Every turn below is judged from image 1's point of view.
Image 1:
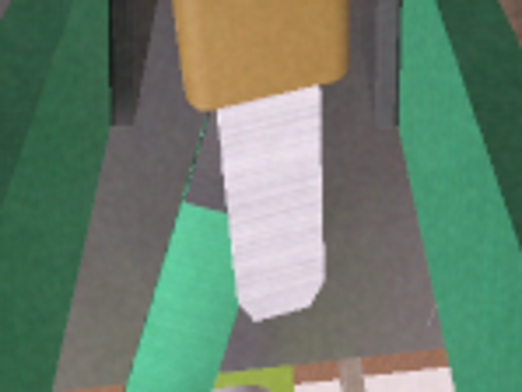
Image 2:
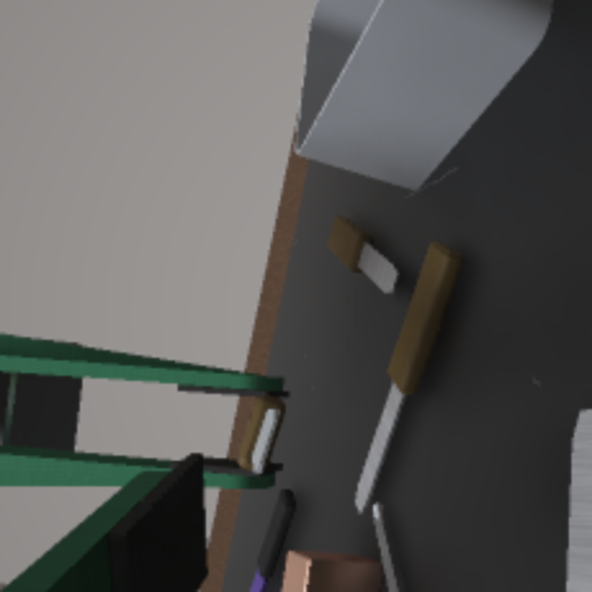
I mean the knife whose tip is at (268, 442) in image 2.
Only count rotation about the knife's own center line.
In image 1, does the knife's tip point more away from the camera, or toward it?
Away

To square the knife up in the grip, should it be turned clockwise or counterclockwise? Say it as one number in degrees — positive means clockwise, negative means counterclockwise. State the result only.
13

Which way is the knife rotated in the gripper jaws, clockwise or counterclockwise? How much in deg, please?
Counterclockwise, 13°

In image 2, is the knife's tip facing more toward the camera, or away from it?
Toward
